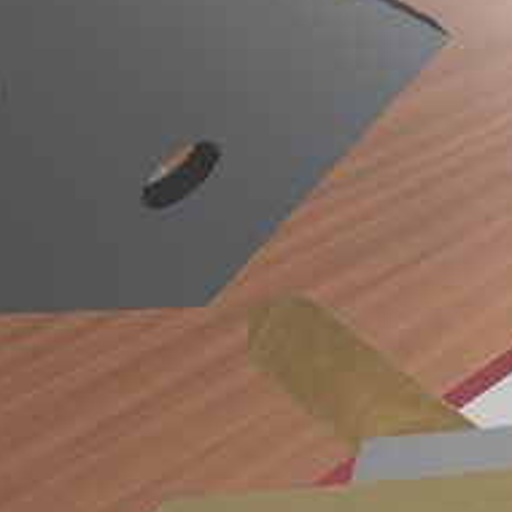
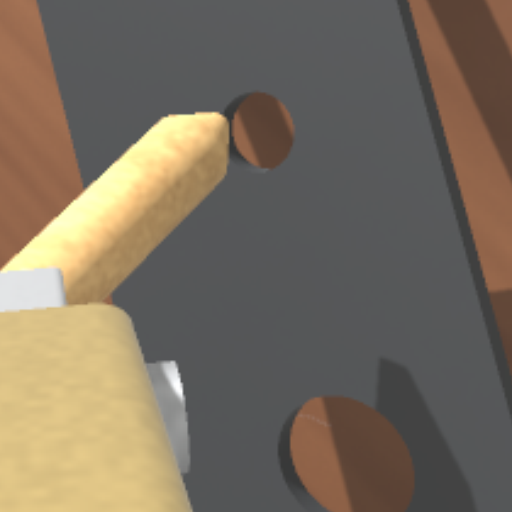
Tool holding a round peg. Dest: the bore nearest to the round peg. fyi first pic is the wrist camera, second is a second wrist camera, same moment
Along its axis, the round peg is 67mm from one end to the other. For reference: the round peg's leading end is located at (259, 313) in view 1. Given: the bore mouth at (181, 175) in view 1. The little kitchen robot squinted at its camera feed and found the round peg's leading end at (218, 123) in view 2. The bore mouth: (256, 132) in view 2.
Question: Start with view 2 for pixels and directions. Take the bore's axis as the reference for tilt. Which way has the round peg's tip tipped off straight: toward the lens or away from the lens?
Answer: Toward the lens, by 15°.

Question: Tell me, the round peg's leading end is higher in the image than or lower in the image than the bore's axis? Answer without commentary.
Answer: Higher

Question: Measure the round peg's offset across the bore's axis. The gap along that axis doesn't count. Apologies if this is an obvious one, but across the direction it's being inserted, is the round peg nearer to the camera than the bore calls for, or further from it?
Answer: nearer

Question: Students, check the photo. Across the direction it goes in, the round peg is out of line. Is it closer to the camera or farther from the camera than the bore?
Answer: Closer
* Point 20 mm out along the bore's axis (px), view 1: (350, 361)
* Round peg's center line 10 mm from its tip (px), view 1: (332, 372)
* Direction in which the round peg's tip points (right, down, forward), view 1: [-0.68, -0.43, 0.59]
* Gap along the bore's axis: 11.8 mm
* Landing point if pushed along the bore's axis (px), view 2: (285, 111)
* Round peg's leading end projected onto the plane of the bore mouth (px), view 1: (162, 206)
